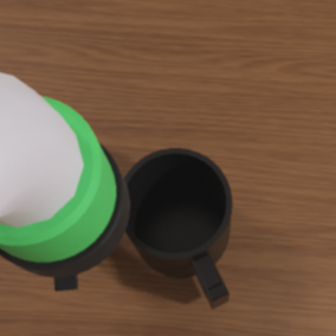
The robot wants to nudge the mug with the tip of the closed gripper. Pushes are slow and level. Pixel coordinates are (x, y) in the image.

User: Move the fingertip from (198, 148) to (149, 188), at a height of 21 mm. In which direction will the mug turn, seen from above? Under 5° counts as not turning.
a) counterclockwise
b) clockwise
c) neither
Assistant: a
